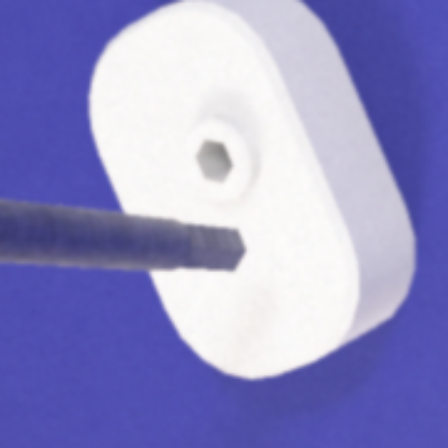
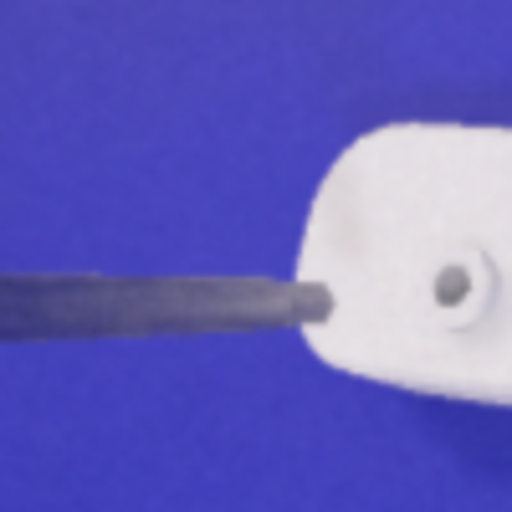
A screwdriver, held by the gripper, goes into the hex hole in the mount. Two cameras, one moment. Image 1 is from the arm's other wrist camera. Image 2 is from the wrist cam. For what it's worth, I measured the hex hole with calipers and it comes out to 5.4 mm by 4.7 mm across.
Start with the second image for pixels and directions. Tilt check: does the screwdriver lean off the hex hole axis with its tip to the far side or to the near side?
far side
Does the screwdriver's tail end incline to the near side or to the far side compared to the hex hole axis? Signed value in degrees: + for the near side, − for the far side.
17
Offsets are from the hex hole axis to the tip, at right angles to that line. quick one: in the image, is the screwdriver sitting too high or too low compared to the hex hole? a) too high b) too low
b
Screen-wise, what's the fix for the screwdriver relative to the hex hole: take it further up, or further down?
Take it further up on the screen.
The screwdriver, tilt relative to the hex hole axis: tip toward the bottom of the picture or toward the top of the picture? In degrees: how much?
up, 9°
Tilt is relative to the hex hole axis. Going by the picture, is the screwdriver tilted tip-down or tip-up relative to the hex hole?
tip-up
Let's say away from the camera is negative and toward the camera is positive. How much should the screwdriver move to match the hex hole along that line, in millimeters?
+8.3 mm
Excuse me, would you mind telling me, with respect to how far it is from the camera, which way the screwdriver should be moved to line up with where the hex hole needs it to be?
Nearer the camera
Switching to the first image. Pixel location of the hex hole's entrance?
(214, 161)
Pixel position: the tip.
(227, 249)
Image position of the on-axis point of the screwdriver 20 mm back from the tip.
(104, 239)
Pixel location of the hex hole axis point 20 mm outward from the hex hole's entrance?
(82, 206)
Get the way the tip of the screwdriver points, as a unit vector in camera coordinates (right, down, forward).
[0.39, 0.12, 0.91]
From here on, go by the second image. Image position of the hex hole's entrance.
(451, 285)
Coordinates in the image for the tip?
(315, 303)
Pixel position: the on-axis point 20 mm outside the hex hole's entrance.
(328, 235)
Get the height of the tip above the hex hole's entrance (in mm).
9.1 mm
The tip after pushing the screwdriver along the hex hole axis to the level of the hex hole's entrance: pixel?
(371, 322)
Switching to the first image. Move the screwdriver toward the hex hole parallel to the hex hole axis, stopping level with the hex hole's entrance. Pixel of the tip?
(281, 226)
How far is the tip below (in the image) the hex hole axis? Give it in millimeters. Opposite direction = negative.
9.2
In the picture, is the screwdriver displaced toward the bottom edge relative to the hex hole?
Yes
